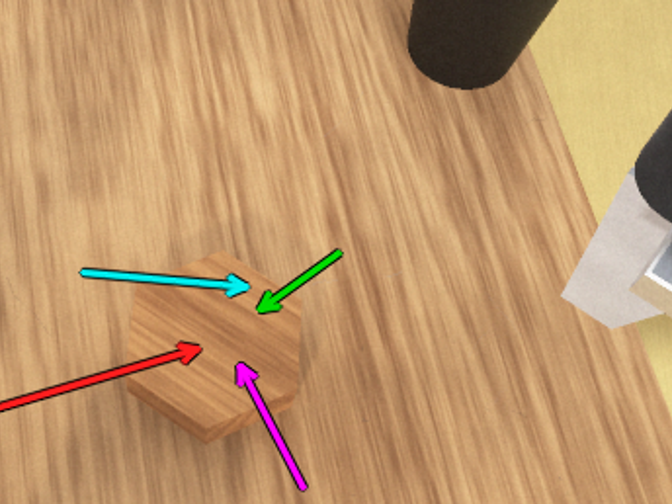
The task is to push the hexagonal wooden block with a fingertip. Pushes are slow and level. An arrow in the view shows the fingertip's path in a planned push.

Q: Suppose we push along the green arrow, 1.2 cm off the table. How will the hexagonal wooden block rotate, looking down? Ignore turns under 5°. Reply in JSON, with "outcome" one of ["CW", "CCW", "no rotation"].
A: {"outcome": "no rotation"}
